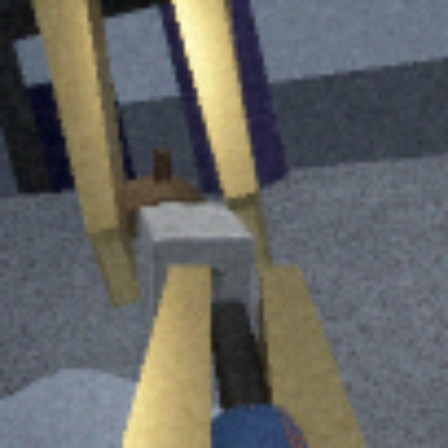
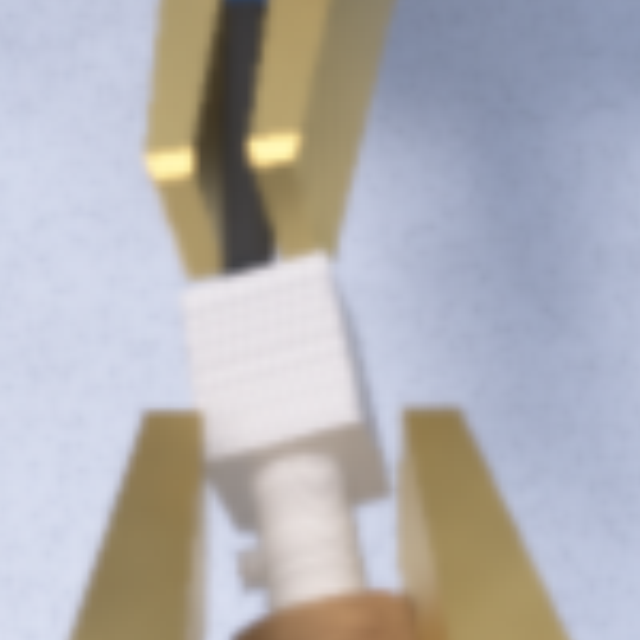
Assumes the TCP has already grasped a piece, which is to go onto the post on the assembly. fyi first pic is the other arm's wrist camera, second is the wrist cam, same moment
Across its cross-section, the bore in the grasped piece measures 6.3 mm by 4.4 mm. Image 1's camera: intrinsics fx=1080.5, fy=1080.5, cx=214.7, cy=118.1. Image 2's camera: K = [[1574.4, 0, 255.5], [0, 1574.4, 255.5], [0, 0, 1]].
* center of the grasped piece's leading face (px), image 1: [204, 282]
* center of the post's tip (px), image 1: [226, 313]
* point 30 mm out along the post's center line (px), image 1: [213, 254]
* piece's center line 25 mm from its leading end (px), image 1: [180, 238]
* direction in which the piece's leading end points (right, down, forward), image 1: [0.18, 0.16, -0.97]
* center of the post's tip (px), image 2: [248, 271]
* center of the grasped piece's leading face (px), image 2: [269, 311]
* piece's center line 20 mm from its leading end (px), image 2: [297, 471]
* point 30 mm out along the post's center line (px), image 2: [250, 512]
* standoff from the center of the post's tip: 7.9 mm
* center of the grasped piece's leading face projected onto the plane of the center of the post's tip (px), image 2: [268, 253]
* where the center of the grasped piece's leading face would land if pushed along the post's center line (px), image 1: [207, 299]

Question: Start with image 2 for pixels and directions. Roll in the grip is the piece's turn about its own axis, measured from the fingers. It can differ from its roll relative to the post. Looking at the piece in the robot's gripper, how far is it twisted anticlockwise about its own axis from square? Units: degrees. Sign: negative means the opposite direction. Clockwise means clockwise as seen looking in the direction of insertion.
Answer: +15

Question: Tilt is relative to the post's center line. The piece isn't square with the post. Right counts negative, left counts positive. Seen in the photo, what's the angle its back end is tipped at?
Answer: -6°

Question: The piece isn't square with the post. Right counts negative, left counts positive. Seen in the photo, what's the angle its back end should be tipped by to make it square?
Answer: 6°

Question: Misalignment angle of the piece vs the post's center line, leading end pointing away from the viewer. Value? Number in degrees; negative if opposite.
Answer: +1

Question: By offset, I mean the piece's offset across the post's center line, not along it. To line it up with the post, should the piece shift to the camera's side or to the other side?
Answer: the other side

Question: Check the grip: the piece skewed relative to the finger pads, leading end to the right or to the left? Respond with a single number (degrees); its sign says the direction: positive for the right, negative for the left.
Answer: -6

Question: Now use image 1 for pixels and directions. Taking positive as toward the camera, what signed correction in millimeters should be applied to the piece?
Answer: -2.7 mm

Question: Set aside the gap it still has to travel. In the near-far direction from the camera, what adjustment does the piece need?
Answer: Move it farther from the camera.
